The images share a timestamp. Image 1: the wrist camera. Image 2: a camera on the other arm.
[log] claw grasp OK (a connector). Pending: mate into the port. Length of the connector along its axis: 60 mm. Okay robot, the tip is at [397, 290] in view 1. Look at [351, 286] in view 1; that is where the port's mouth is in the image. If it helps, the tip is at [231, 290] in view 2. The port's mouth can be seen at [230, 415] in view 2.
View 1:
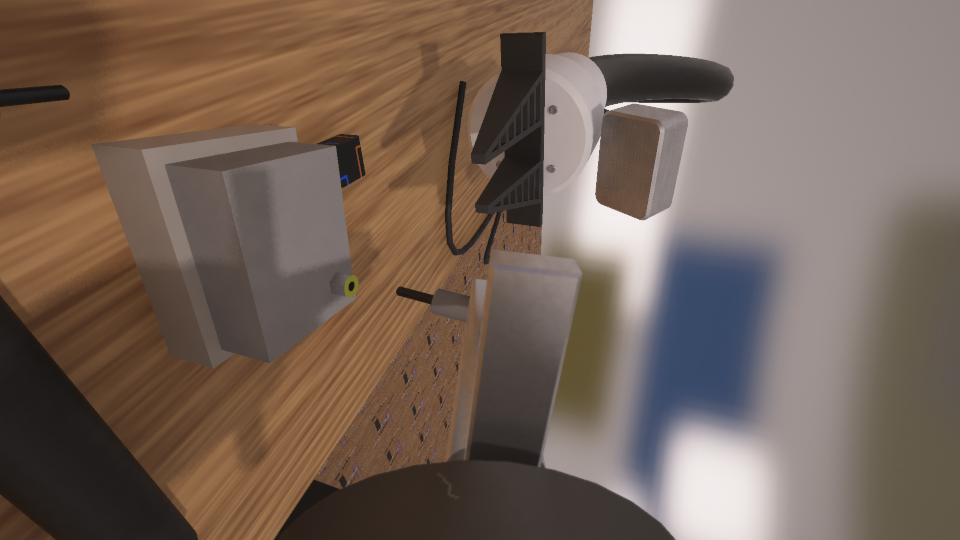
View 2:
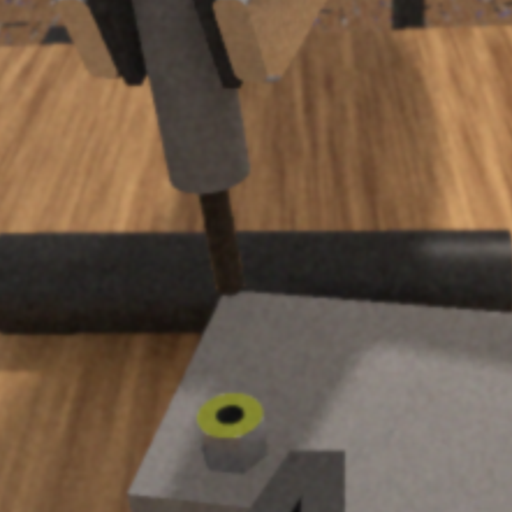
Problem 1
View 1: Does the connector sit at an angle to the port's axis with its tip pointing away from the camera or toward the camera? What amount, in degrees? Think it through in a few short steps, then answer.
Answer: If it were straight, the connector would be seen about 62° from end-on
It's seen about 64° from end-on
Its rear end leans 64 - 62 = 2° away from the camera, so its tip points toward the camera
Final answer: toward, 2°
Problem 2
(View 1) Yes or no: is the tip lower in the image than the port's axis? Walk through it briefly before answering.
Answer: Tip at [397, 290], port at [351, 286]
Gap along the axis ≈ 23.1 mm
Pushed straight in, it lands at [350, 281]
Its miss has a component of 4.8 px up in the image
Scale that way ≈ 2.31 px/mm
Offset = 4.8 / 2.31 = 2.1 mm
Final answer: no
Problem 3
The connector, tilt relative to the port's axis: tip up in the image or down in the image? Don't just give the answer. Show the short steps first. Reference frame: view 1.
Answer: Tip at [397, 290]
20 mm back along its center line: [441, 302]
If it were straight, that would be at [441, 299]
The difference has a component of 2.9 px down in the image
At about 2.48 px/mm, that's 2.9 / 2.48 = 1.2 mm
Its rear end leans asin(1.2 / 20) = 3° that way, so its tip points up in the image
Final answer: up
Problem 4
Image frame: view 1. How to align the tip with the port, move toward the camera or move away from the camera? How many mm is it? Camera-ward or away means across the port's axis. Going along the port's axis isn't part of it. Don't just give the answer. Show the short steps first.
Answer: View 1: tip at [397, 290], port at [351, 286]
View 2: tip at [231, 290], port at [230, 415]
Let g be the gap along the axis, d the offset away from view 1's camera, and s the offset downward in view 1
s ≈ -2.1 mm
In view 1 it looks 18.4 mm out along the axis: 0.83 g + 0.56 d = 18.4
In view 2 it looks 16.7 mm out along the axis: 0.75 g - 0.41 d + 0.52 s = 16.7
Solving: g = 23.0 mm, d = -1.3 mm
Final answer: away, 1.3 mm
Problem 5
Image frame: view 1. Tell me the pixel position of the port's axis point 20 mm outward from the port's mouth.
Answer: [391, 294]
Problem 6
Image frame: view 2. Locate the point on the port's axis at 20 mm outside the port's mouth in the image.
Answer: [217, 307]
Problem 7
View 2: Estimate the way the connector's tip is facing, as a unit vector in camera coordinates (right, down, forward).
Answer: [0.09, 0.84, 0.54]
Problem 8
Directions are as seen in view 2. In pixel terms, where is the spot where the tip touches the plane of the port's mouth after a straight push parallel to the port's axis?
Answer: [245, 416]
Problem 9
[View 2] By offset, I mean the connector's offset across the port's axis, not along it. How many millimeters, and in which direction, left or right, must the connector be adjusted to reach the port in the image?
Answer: 2.2 mm, left
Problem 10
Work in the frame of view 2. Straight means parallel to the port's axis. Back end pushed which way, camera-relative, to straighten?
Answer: Toward the camera.
